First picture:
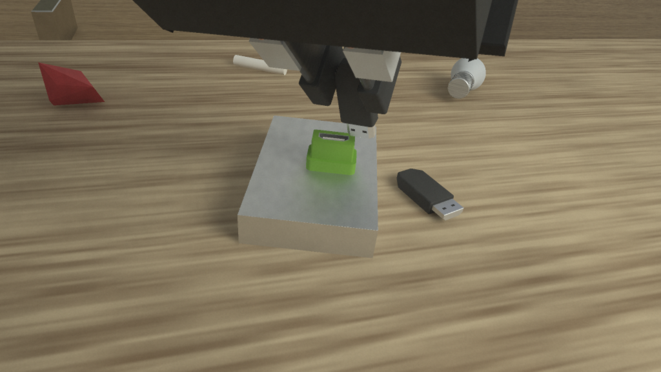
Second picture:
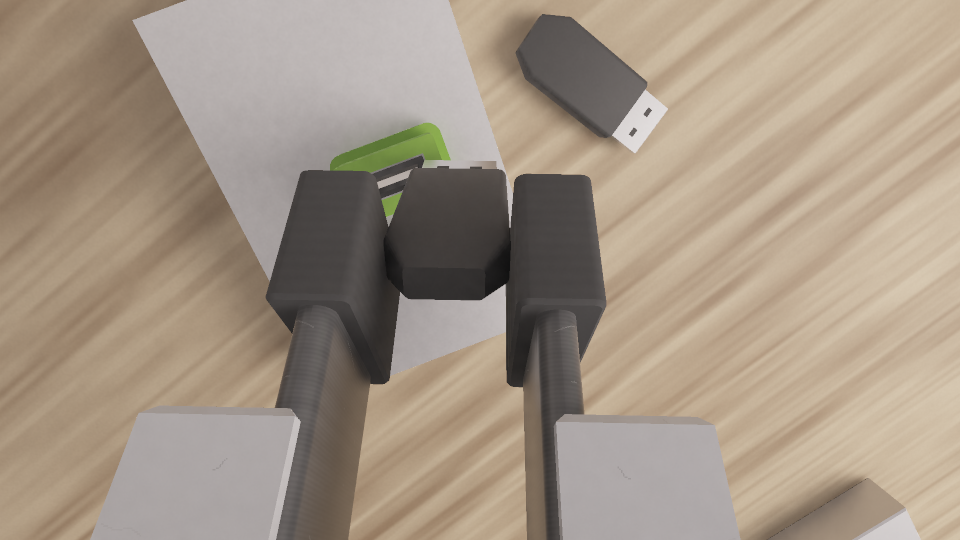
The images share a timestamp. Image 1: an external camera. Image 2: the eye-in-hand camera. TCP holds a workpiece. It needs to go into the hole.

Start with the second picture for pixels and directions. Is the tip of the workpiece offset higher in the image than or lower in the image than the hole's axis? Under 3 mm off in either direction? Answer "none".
none
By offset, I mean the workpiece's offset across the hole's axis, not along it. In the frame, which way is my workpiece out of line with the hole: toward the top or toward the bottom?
top
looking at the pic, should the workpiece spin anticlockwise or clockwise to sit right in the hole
anticlockwise
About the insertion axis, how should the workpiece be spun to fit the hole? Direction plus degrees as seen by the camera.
CCW 20°
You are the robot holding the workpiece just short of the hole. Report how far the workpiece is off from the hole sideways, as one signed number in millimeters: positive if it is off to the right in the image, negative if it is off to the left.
+13.5 mm
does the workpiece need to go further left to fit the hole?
yes
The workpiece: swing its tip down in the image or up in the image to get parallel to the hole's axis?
Down
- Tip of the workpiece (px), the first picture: x=361, y=134
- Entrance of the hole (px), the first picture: x=333, y=137
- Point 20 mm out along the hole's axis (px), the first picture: x=337, y=101
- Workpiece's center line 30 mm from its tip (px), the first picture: x=355, y=83
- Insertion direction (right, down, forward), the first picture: [-0.08, 0.79, 0.60]
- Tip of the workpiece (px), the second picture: x=460, y=171
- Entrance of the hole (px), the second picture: x=392, y=180
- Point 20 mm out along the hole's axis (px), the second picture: x=387, y=194
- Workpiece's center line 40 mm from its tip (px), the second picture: x=444, y=279
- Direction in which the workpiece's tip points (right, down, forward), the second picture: [0.02, -0.52, 0.86]
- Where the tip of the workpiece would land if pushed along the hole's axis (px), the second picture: x=458, y=168
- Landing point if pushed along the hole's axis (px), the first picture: x=360, y=142
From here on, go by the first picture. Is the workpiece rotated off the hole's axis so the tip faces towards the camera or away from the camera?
Away
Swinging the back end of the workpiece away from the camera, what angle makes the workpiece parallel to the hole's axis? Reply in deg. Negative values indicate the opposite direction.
11
